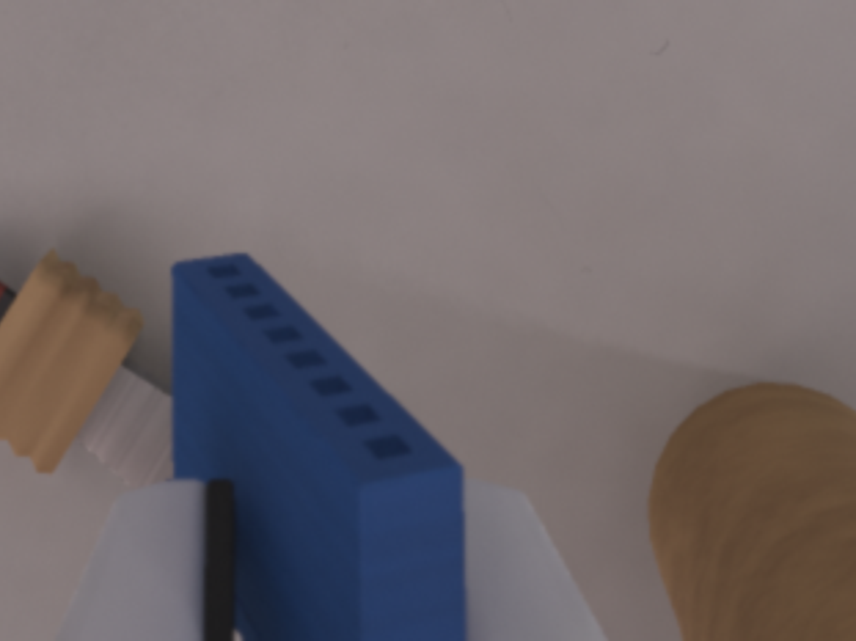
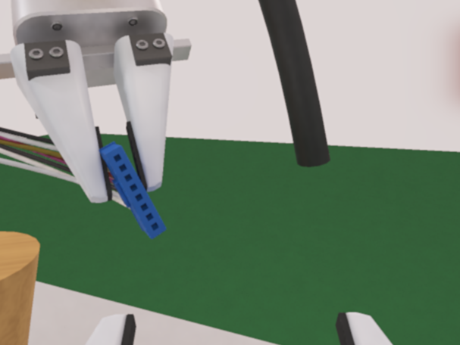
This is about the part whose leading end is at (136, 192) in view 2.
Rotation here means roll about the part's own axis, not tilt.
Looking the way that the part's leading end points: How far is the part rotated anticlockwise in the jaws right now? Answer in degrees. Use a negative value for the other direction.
-20
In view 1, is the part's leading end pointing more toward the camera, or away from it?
toward
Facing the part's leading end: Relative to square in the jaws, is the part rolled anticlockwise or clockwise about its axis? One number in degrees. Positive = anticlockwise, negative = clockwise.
+20
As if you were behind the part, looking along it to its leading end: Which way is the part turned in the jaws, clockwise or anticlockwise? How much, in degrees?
20° clockwise
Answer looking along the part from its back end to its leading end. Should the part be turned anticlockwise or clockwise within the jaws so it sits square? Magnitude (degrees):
20° anticlockwise
